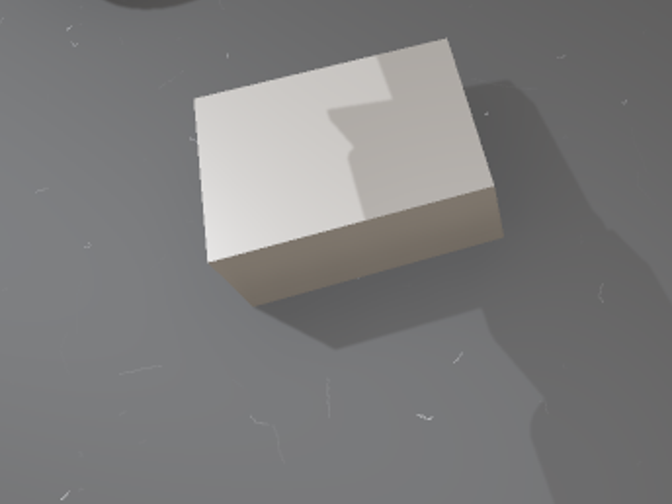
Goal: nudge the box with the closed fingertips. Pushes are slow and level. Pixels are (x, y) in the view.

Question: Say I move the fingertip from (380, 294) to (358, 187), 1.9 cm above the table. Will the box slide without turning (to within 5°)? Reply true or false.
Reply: true
